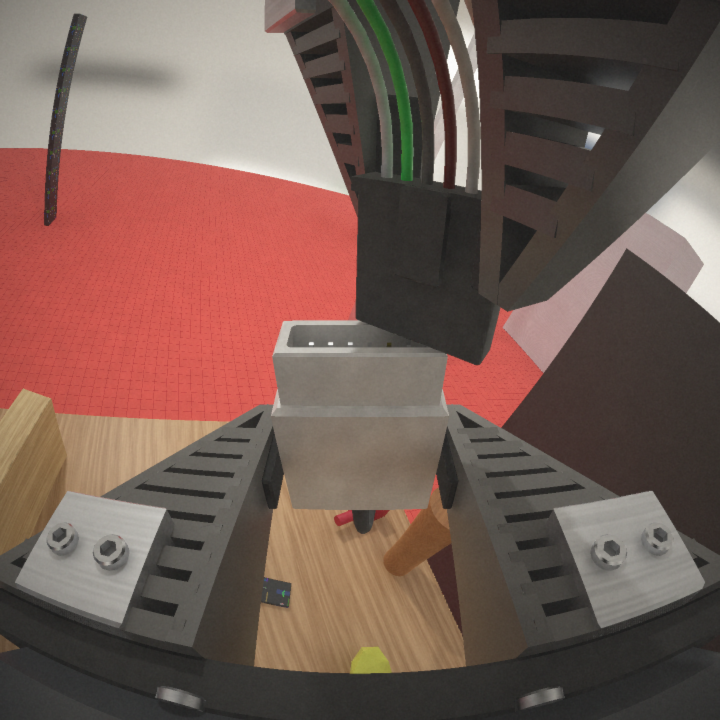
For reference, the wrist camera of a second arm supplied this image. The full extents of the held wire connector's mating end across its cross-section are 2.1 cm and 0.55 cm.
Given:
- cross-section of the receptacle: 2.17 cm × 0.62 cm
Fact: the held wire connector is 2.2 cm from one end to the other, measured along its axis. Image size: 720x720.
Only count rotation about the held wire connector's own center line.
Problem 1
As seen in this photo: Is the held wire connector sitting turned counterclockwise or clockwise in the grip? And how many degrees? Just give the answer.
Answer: counterclockwise, 28 degrees
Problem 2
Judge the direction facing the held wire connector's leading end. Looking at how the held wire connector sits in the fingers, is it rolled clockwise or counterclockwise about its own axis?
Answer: clockwise
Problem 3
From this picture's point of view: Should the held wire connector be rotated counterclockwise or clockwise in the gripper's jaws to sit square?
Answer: clockwise
